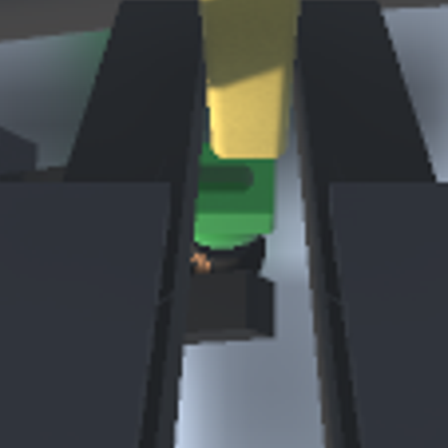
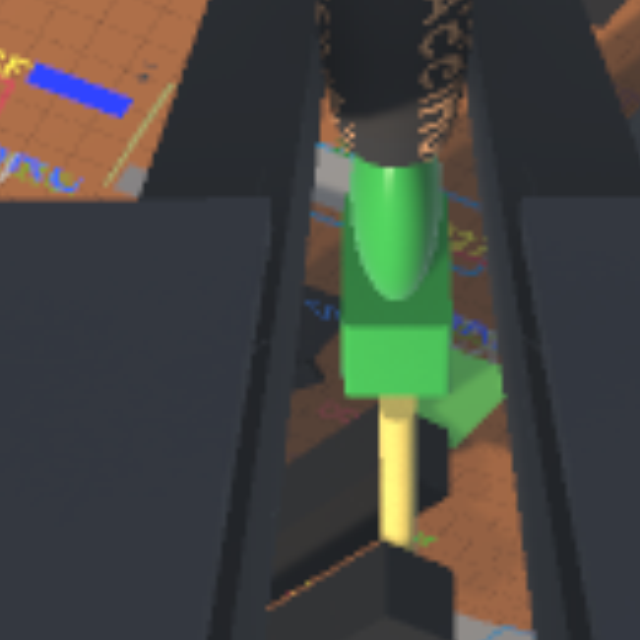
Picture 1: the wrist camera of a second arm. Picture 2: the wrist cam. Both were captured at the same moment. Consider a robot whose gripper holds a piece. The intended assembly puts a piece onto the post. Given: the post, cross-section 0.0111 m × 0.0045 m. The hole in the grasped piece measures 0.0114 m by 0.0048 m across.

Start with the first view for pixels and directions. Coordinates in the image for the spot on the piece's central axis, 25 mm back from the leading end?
(221, 216)
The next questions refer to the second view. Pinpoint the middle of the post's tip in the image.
(397, 383)
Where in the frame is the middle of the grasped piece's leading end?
(396, 328)
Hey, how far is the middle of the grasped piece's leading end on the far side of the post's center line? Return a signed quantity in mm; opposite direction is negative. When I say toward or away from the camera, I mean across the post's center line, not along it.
-5
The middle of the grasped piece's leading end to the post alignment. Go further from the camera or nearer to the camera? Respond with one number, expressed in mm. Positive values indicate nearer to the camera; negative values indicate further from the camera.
-5
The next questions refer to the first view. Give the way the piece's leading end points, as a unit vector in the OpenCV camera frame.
[0.00, -0.41, -0.91]
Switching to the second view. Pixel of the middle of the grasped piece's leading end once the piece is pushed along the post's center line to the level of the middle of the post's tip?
(397, 418)
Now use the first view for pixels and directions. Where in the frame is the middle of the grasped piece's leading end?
(218, 178)
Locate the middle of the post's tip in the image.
(249, 143)
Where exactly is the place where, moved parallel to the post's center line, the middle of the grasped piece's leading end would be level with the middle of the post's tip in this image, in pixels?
(216, 143)
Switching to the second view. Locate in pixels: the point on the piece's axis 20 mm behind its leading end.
(395, 217)
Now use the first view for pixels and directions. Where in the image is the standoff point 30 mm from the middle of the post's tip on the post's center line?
(249, 196)
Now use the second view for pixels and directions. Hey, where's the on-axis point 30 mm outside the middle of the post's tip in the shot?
(395, 231)
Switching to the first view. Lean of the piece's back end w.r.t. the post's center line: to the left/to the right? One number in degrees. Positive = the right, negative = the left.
0
